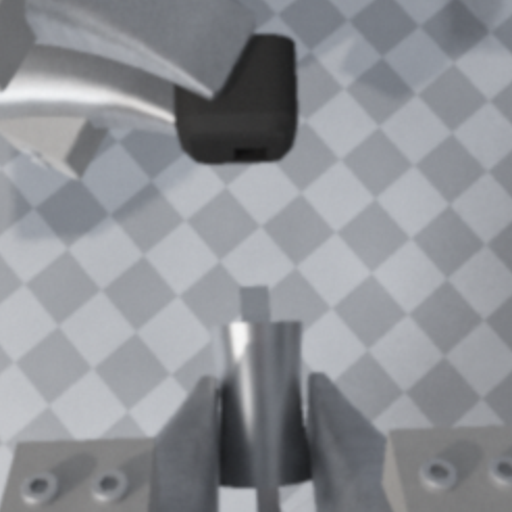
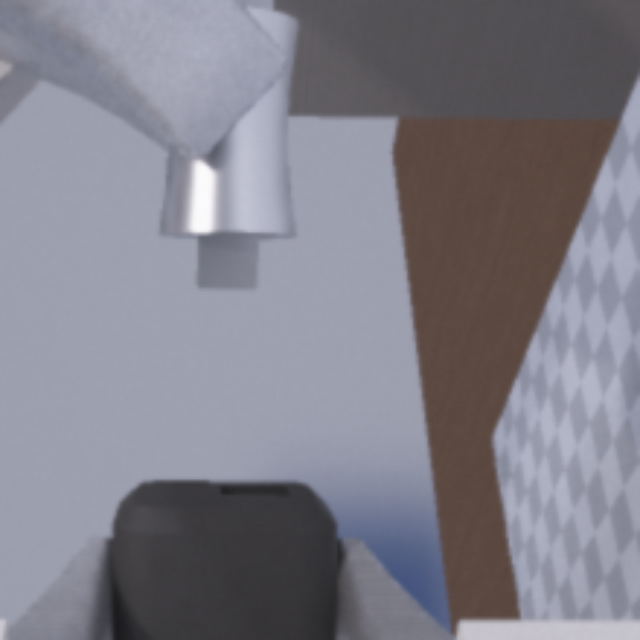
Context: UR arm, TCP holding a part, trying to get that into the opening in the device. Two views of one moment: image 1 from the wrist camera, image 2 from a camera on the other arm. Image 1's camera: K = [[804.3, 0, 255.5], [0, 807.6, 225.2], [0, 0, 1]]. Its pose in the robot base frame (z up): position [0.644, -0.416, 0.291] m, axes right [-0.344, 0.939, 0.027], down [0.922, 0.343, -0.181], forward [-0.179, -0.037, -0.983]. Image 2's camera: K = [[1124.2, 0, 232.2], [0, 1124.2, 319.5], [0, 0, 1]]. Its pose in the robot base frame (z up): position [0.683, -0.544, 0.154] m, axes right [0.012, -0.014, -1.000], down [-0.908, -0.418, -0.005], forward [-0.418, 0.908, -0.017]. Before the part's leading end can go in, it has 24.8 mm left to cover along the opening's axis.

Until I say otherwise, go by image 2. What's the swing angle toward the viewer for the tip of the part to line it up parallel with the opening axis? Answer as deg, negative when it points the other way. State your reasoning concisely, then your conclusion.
If it were straight, the part would be seen about 89° from end-on
It's seen about 91° from end-on
Its back end leans 91 - 89 = 2° away from the viewer, so its tip points toward the viewer
Final answer: -2

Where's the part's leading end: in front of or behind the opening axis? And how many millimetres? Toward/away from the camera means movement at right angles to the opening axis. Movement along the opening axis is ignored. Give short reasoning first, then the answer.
Image 2: tip at (227, 288), opening at (254, 490)
Image 1: tip at (253, 287), opening at (250, 154)
Let g be the gap along the axis, d the offset away from image 2's camera, and s the offset to the right in image 2
s ≈ -3.7 mm
In image 2 it looks 24.2 mm out along the axis: 0.98 g + 0.2 d = 24.2
In image 1 it looks -0.2 mm across the axis (right is positive): 1.0 d - 0.05 s = -0.2
Solving: g = 24.8 mm, d = -0.4 mm
Final answer: In front, 0.4 mm

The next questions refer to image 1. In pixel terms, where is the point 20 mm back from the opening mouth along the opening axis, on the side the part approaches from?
(253, 263)

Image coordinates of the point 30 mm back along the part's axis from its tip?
(265, 467)

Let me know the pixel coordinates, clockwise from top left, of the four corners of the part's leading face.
(239, 286), (268, 284), (266, 289), (239, 290)

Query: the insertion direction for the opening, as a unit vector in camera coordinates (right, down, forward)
[-0.03, -0.98, 0.17]

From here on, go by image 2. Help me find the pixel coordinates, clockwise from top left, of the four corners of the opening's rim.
(220, 485), (286, 485), (290, 495), (221, 494)

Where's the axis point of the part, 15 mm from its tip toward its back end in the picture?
(228, 165)

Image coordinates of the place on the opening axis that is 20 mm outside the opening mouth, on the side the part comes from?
(256, 328)

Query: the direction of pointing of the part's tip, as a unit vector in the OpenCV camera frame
[-0.01, 1.00, 0.01]

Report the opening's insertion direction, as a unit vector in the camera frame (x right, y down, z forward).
[-0.01, 1.00, 0.05]

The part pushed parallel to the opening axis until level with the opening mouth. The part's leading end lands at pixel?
(224, 490)

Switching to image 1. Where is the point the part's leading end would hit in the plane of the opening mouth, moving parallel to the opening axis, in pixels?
(249, 148)

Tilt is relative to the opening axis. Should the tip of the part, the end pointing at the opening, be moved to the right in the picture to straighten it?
Yes

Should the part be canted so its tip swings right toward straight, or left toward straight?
Right
